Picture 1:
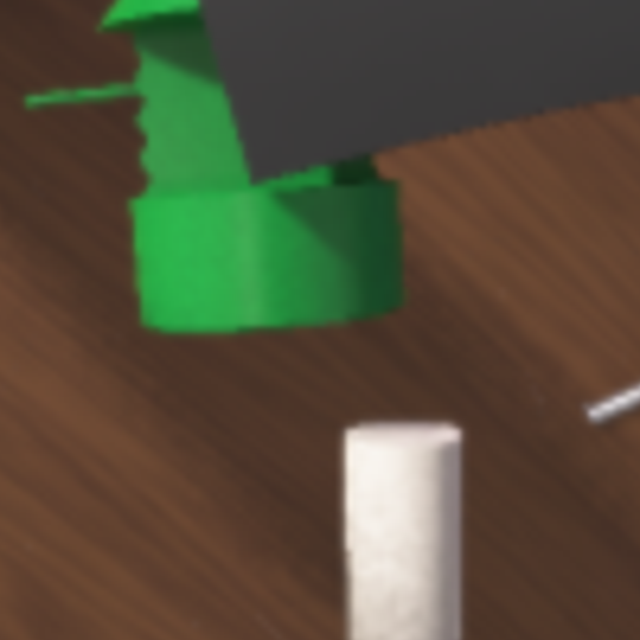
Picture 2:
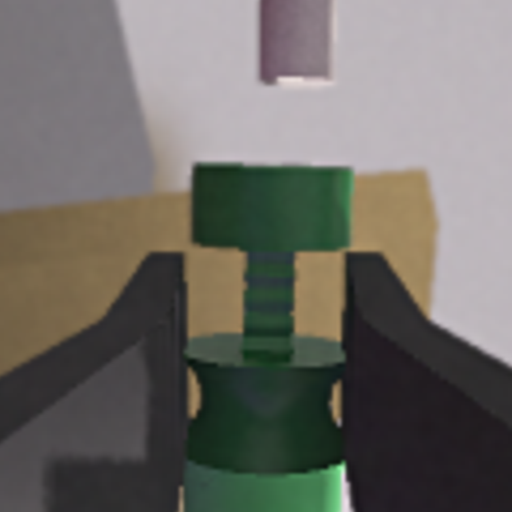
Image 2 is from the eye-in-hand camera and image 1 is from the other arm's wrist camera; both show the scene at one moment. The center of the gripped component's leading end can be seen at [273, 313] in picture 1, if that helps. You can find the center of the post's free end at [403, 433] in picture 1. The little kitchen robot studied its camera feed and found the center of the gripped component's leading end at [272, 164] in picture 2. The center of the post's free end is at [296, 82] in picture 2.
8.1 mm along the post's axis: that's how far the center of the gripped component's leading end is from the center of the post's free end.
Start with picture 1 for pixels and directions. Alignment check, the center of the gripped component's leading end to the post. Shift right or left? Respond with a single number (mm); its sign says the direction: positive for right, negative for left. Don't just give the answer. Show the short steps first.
Leading end at [273, 313], post at [403, 433]
Gap along the axis ≈ 8.1 mm
Pushed straight on, it lands at [276, 428]
Its miss has a component of 127.4 px left
Scale that way ≈ 14.65 px/mm
Offset = 127.4 / 14.65 = 8.7 mm
=> 8.7
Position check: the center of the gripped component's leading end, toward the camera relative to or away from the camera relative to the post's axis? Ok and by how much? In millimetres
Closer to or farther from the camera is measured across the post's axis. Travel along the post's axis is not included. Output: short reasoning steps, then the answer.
Picture 1: leading end at [273, 313], post at [403, 433]
Picture 2: leading end at [272, 164], post at [296, 82]
Let g be the gap along the axis, d the offset away from picture 1's camera, and s the offset to the right in picture 1
s ≈ -8.7 mm
In picture 1 it looks 8.3 mm out along the axis: 0.98 g + 0.21 d + 0.01 s = 8.3
In picture 2 it looks -2.4 mm across the axis (right is positive): -1.0 d = -2.4
Solving: g = 8.0 mm, d = 2.4 mm
=> Away, 2.4 mm
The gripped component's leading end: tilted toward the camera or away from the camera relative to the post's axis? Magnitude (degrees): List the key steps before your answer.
If it were straight, the gripped component would be seen about 83° from end-on
It's seen about 83° from end-on
Its back end leans 83 - 83 = 0°
=> 0 deg
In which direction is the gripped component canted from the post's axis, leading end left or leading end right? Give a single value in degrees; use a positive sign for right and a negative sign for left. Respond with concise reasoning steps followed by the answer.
Leading end at [273, 313]
10 mm back along its center line: [264, 168]
If it were straight, that would be at [271, 168]
The difference has a component of 7.0 px left
At about 15.05 px/mm, that's 7.0 / 15.05 = 0.5 mm
Its back end leans asin(0.5 / 10) = 3° that way, so its leading end points right
=> 3
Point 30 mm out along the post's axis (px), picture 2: [289, 377]
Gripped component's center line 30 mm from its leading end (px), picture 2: [264, 430]
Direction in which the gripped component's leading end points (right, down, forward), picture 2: [0.03, -0.99, -0.16]
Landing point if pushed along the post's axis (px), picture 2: [274, 91]
